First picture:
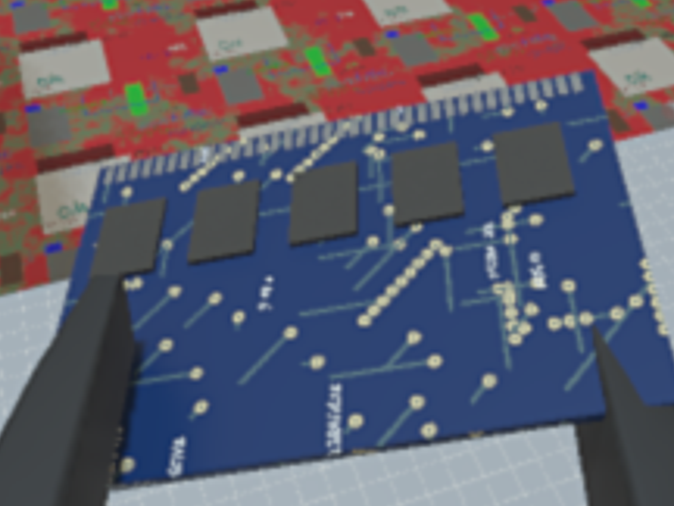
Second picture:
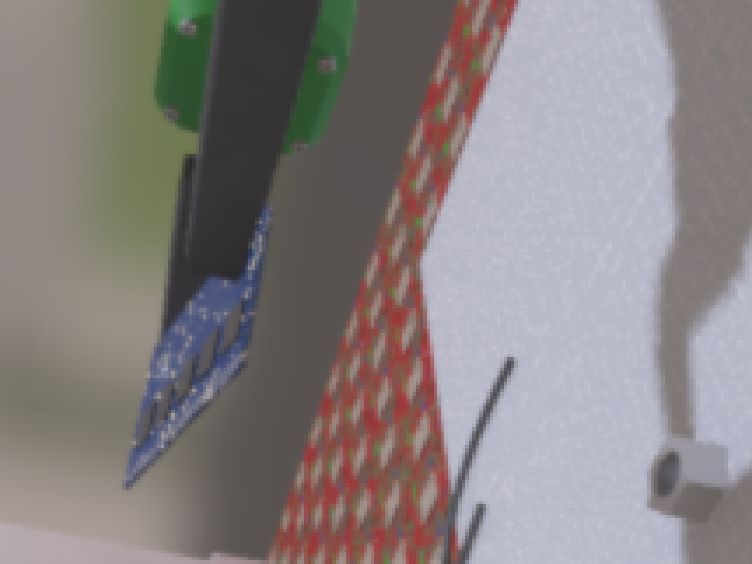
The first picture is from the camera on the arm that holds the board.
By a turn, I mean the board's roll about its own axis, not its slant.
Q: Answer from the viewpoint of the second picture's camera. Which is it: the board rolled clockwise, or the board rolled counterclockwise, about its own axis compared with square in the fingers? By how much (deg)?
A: 15.7 degrees clockwise

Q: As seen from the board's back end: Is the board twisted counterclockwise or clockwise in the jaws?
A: counterclockwise

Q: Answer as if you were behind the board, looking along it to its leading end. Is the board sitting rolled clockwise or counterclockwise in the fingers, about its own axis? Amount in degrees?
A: 15.7 degrees counterclockwise
